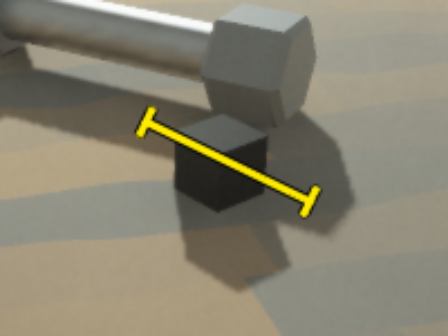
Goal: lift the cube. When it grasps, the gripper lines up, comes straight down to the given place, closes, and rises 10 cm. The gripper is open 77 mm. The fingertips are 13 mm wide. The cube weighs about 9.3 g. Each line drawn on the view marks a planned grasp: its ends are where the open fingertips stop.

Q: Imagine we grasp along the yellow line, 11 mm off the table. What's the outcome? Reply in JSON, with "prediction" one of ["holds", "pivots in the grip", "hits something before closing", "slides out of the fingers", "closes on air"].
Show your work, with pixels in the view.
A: Open fingertips: (146, 121) and (309, 201)
Way in: clear.
The fingers overlap it by 10 mm from their tips.
Width at the pads: 21 mm
Once gripped, the pads press on it head-on.
Weight: about 9.3 g
Center of mass: (220, 162), 2 mm horizontally from the middle of where it's gripped
The pads can hold that.
Answer: {"prediction": "holds"}
